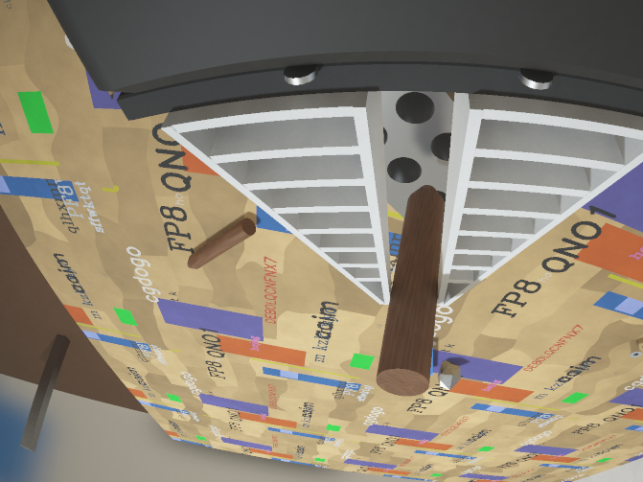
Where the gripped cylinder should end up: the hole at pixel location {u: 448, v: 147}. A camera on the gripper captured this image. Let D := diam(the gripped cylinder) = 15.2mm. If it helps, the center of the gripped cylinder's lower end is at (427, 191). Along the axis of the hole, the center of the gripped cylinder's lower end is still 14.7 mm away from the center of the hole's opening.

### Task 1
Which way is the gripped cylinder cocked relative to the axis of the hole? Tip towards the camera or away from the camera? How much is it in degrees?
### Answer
away, 8°
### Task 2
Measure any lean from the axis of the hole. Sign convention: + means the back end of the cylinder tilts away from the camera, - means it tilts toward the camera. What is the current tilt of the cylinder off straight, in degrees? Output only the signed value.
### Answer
-8
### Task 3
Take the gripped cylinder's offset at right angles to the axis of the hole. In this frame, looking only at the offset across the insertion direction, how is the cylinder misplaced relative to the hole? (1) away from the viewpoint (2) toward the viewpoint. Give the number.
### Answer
1
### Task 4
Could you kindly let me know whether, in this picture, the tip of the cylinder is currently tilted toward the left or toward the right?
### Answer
The tip is tilted toward the right.
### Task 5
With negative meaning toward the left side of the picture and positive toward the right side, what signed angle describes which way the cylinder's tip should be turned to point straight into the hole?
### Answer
-2°
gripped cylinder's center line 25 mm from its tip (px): (422, 228)
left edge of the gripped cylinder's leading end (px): (419, 191)
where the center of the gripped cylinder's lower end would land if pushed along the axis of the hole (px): (428, 170)
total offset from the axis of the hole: 16 mm
